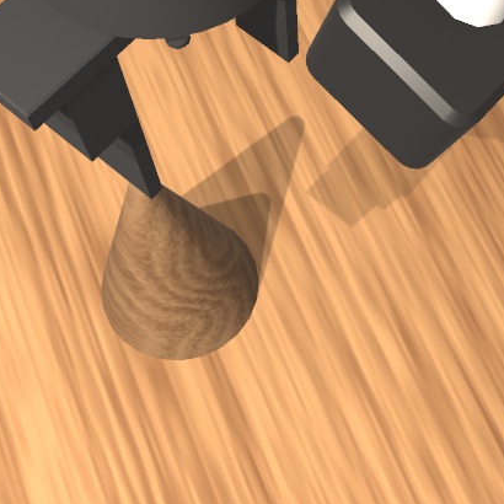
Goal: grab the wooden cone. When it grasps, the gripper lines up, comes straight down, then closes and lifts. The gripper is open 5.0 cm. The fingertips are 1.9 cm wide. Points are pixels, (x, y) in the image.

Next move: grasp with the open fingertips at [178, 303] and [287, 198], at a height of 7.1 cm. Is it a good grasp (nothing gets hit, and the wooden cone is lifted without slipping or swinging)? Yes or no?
No
